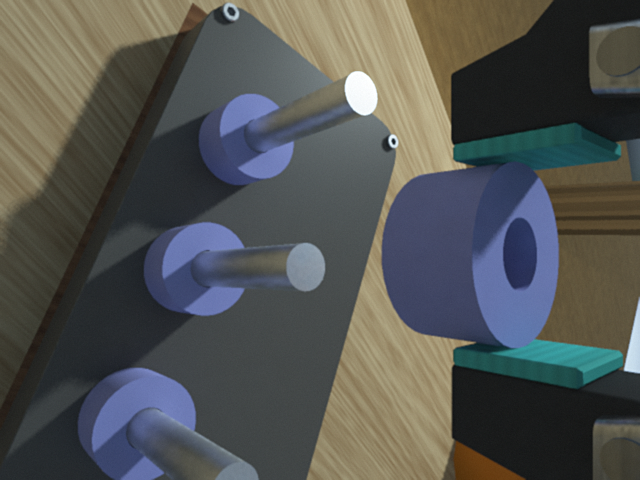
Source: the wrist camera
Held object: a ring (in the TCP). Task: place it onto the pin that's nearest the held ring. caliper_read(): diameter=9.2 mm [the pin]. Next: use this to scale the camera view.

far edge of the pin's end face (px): (325, 266)
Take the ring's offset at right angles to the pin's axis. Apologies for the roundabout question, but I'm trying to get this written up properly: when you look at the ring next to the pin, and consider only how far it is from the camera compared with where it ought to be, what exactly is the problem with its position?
It's too far from the camera
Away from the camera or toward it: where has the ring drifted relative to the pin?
Away from it
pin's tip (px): (306, 267)
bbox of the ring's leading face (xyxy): [379, 174, 474, 334]
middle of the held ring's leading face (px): (432, 253)
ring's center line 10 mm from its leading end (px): (494, 254)
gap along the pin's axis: 28.1 mm
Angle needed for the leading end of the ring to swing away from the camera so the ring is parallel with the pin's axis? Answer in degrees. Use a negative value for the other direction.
+4
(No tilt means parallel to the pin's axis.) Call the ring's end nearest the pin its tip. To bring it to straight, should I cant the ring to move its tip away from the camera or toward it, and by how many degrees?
Tip away from the camera, 4°
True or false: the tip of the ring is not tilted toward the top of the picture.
False
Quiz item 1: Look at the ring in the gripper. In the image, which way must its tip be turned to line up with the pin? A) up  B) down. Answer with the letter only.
B
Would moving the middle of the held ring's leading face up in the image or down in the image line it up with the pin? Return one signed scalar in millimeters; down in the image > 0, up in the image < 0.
+1.6
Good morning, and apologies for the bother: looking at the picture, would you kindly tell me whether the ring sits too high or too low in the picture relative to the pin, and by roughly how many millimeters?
Too high, by 1.6 mm
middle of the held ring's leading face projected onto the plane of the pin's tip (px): (316, 258)
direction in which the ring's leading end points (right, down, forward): [-0.68, 0.02, 0.73]
